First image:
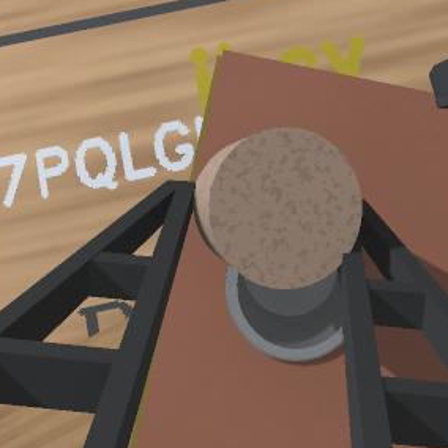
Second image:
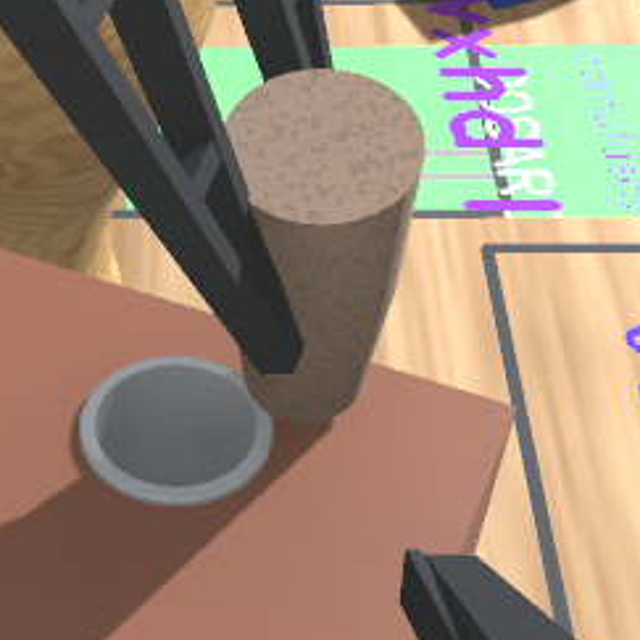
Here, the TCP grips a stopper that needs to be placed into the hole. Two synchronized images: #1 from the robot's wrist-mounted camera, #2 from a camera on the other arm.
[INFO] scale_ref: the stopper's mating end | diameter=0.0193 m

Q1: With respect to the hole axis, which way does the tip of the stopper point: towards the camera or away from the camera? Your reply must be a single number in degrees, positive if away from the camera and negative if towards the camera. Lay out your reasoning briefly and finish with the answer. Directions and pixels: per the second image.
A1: If it were straight, the stopper would be seen about 44° from end-on
It's seen about 33° from end-on
Its rear end leans 44 - 33 = 11° towards the camera, so its tip points away from the camera
=> 11
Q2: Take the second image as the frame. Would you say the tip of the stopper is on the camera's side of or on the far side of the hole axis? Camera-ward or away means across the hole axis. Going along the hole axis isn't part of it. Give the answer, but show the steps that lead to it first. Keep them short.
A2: Tip at (303, 372), hole at (175, 423)
Gap along the axis ≈ 1.6 mm
Pushed straight in, it lands at (302, 381)
Its miss has a component of 50.7 px away from the camera
Scale that way ≈ 5.9 px/mm
Offset = 50.7 / 5.9 = 8.6 mm
=> far side
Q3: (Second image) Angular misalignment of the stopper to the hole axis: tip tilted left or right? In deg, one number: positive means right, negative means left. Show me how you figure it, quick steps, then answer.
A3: Tip at (303, 372)
30 mm back along its center line: (315, 222)
If it were straight, that would be at (325, 184)
The difference has a component of 8.8 px left
At about 9.28 px/mm, that's 8.8 / 9.28 = 0.9 mm
Its rear end leans asin(0.9 / 30) = 2° that way, so its tip points right
=> 2
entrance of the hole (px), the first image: (295, 285)
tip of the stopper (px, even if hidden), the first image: (234, 200)
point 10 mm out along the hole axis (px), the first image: (297, 292)
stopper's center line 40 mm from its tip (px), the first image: (282, 206)
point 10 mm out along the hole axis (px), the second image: (176, 368)
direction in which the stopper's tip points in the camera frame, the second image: [0.09, 0.49, 0.87]
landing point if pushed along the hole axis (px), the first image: (235, 200)
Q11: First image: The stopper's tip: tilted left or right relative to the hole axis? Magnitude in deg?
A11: left, 11 deg
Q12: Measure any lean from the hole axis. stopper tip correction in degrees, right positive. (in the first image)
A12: 11
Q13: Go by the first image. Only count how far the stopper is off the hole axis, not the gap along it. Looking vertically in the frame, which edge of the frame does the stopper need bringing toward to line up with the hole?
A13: The bottom edge
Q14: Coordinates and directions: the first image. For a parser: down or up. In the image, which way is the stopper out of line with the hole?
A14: up
